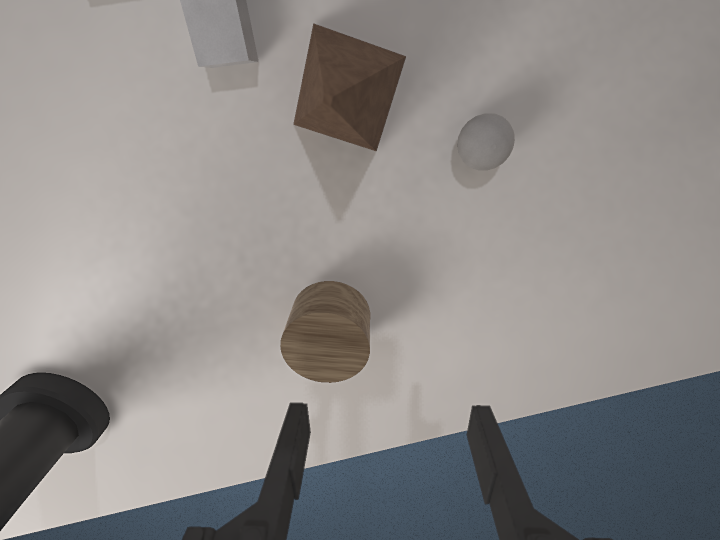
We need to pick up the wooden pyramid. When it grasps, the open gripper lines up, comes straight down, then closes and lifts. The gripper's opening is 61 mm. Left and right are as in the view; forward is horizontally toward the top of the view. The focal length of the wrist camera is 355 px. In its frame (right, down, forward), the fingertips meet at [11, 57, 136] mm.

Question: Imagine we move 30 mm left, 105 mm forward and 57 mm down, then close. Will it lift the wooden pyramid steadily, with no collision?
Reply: Yes

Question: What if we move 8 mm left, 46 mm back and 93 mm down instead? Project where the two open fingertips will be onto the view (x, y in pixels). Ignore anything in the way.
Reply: [323, 349] and [413, 350]

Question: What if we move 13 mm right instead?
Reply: [342, 419] and [503, 422]

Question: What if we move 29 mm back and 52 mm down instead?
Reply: [327, 374] and [438, 375]

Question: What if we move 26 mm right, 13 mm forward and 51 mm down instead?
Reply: [375, 315] and [501, 316]

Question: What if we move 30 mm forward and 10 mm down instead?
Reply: [308, 339] and [473, 341]

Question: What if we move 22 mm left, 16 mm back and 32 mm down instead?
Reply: [277, 384] and [402, 386]
